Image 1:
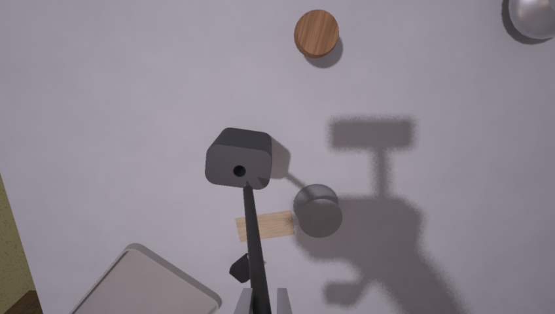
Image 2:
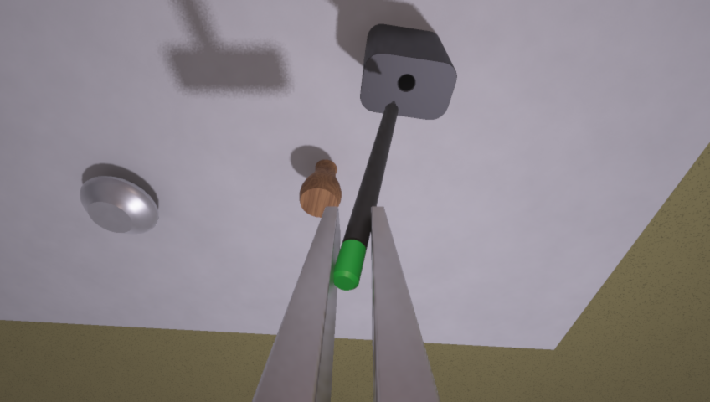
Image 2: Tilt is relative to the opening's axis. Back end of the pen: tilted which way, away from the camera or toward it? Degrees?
Toward the camera, 5°
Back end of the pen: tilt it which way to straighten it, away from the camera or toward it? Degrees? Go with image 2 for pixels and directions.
Away from the camera, 5°
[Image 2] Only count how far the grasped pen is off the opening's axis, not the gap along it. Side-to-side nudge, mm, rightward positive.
8.7 mm
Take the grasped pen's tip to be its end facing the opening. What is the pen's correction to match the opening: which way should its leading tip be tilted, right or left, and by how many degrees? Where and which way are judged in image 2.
Left, 7 degrees
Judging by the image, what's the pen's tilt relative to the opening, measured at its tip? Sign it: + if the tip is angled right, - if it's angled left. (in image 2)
7°
